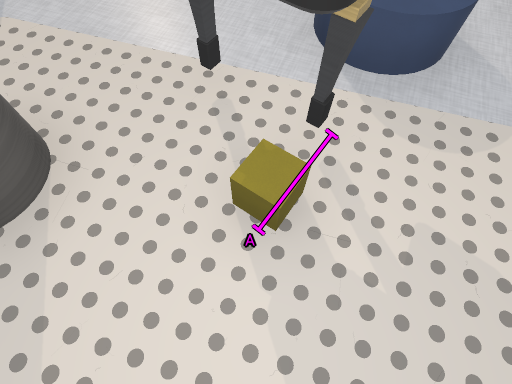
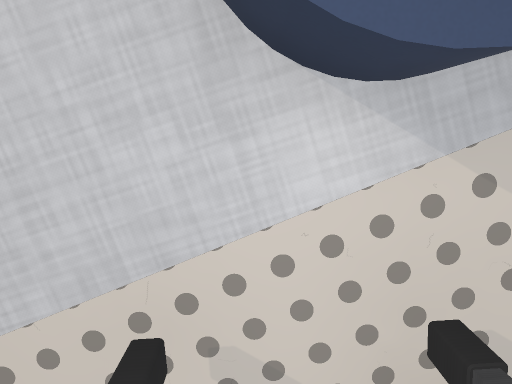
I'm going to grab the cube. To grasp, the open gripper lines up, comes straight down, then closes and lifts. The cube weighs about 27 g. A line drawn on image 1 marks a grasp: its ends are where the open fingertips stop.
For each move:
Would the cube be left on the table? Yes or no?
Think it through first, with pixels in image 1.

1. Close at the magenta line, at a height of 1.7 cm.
Open fingertips: [258, 229] and [331, 134]
Way in: clear.
The fingers overlap it by 1.4 cm from their tips.
Width at the pads: 3.1 cm
Once gripped, the pads press on it about 5° from head-on.
Weight: about 27 g
Center of mass: [269, 185], 1.2 cm horizontally from the middle of where it's gripped
The pads can hold that.
Answer: No
